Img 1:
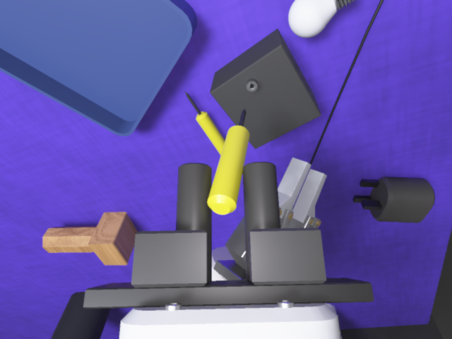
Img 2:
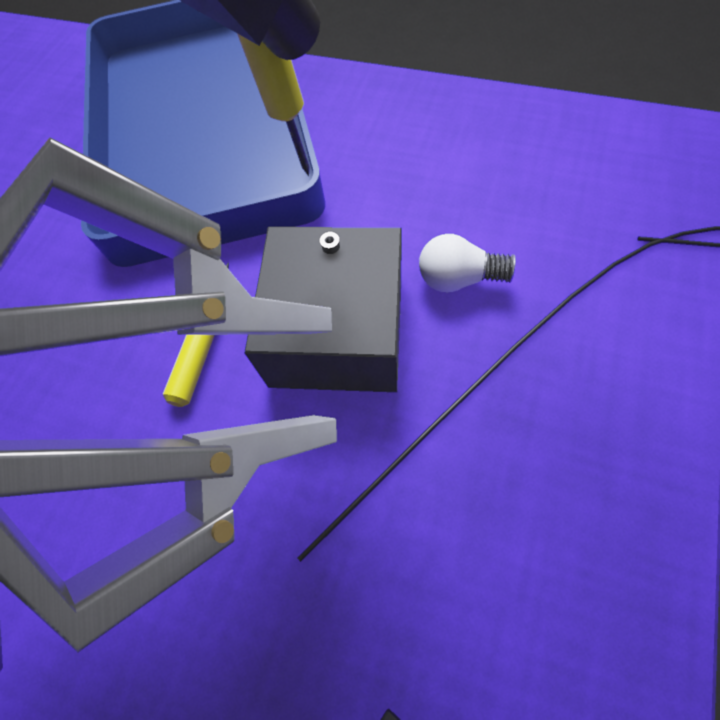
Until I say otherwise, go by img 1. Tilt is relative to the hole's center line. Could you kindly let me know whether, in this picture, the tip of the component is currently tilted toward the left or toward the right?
The tip is tilted toward the right.

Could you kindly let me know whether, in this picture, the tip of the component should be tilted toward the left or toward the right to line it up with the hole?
The tip should be tilted toward the left.

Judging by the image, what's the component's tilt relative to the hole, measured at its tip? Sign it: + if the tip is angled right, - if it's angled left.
6°

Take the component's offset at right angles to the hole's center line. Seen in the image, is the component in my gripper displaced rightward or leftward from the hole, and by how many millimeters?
Leftward, 3.8 mm
